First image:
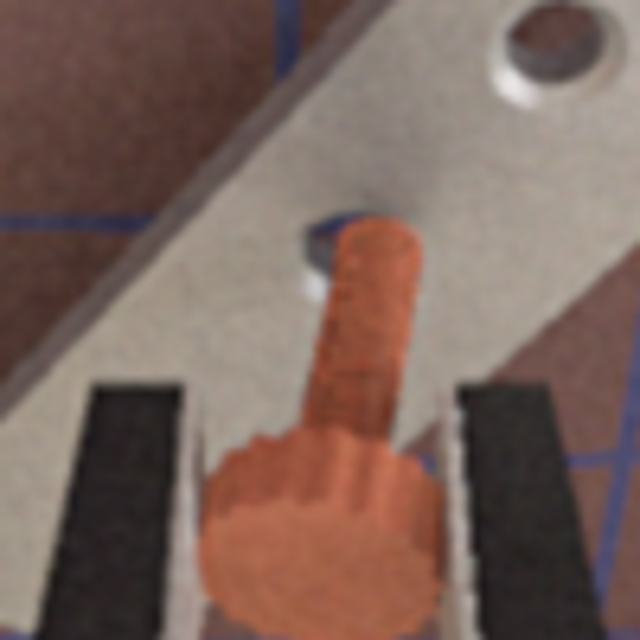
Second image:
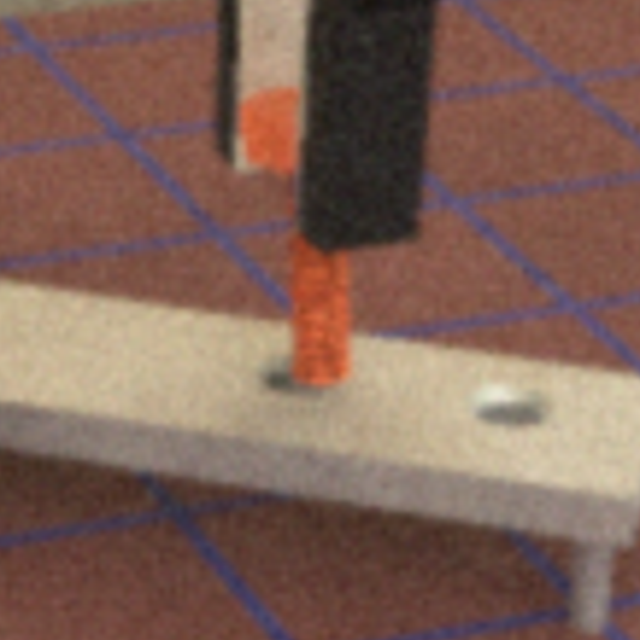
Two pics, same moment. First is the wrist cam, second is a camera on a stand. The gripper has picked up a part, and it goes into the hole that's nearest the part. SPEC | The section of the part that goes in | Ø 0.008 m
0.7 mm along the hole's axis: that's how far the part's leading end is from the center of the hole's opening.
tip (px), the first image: (381, 246)
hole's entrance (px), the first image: (350, 260)
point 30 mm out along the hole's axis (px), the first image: (356, 512)
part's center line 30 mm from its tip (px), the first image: (330, 498)
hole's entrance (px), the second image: (296, 373)
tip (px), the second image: (321, 375)
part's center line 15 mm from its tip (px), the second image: (318, 268)
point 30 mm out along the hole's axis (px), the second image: (306, 169)
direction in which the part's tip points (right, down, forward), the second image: [0.04, 0.99, 0.16]
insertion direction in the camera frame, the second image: [-0.03, 0.95, 0.30]
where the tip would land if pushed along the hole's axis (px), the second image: (321, 380)
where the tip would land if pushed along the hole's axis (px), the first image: (381, 241)
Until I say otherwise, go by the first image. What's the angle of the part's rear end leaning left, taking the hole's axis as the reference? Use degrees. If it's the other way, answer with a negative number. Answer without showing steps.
9
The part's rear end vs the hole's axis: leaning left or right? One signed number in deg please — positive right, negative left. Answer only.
-9
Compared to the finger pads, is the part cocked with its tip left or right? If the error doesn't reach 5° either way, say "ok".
right
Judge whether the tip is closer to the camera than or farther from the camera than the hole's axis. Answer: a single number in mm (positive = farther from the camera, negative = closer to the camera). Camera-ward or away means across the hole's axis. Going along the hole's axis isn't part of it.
-2.3
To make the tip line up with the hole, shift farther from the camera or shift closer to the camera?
farther
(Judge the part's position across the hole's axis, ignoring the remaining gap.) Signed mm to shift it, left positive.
2.9 mm
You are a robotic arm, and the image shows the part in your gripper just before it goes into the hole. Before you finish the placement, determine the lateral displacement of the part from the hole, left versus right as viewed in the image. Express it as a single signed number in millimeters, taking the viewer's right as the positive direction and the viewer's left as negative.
+2.9 mm
